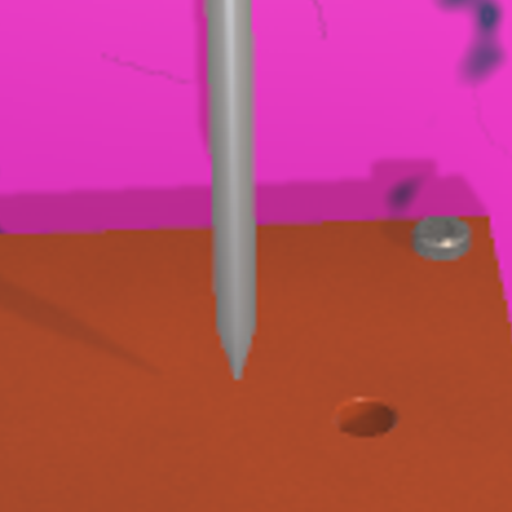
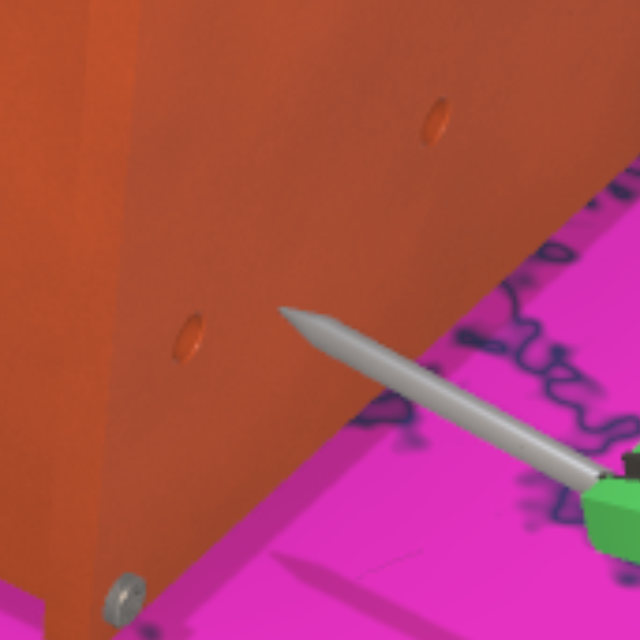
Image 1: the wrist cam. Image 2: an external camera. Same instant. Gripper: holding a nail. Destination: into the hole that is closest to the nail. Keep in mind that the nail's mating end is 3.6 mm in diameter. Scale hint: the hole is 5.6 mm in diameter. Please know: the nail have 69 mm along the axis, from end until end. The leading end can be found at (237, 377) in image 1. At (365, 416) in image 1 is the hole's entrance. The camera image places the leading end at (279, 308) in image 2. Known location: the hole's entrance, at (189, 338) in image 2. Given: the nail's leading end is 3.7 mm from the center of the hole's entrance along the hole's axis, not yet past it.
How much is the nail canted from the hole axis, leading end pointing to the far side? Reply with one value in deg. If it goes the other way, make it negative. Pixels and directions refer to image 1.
-4
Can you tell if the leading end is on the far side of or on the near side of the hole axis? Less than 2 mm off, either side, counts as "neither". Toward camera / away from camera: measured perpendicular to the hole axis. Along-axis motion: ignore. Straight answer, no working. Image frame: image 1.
neither
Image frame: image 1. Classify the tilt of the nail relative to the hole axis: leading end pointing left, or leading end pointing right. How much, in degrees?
1° left
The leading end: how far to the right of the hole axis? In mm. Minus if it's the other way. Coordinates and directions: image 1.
-12
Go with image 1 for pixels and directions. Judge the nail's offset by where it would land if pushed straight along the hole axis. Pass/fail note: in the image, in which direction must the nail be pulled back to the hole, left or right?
Right
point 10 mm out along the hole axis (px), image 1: (367, 319)
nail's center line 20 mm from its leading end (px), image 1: (232, 157)
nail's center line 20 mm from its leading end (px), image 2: (437, 395)
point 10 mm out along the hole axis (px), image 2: (269, 376)
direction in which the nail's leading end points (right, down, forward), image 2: [-0.77, -0.47, 0.43]
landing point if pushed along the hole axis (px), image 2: (250, 294)
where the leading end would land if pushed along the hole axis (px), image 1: (239, 412)
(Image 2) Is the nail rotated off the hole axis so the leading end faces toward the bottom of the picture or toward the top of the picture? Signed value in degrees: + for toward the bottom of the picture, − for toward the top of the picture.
-4
